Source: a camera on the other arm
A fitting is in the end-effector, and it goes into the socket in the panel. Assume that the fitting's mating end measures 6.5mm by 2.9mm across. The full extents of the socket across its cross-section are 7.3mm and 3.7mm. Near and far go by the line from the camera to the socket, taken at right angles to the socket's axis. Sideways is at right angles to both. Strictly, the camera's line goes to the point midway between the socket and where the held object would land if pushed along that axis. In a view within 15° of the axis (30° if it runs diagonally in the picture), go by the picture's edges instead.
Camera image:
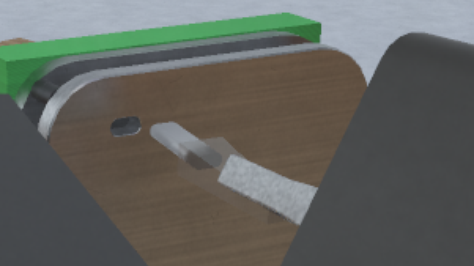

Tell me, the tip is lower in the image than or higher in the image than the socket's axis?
Higher
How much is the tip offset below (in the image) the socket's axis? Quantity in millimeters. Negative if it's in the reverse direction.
-3.1
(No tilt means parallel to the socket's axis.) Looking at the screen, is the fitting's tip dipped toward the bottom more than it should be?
No
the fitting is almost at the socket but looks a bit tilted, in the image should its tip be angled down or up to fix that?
its tip should be angled down.
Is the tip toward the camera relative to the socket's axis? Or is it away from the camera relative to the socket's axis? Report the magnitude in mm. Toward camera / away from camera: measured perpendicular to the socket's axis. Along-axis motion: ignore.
0.2 mm away
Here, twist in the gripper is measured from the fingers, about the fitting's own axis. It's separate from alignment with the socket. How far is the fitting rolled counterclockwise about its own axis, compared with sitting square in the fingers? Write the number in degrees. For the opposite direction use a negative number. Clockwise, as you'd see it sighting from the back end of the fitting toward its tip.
32
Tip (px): [163, 129]
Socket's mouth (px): [126, 126]
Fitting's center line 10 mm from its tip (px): [190, 148]
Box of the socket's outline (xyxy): [111, 116, 140, 135]
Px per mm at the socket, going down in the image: 4.7
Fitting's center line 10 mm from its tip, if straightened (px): [190, 143]
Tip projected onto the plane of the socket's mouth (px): [133, 113]
